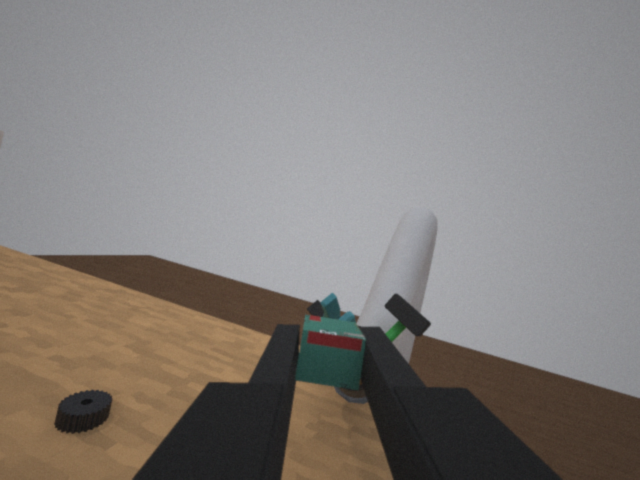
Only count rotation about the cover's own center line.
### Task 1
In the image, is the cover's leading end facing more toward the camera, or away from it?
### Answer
Away
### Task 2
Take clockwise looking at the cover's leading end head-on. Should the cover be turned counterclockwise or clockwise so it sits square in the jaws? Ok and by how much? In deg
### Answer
Clockwise, 7 degrees
